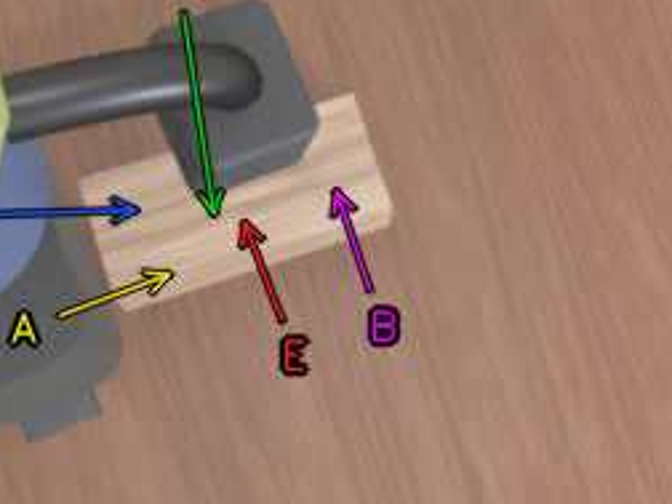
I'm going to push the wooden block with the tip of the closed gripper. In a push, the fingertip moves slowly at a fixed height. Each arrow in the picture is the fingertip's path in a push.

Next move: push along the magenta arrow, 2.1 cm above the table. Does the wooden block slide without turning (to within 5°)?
No.
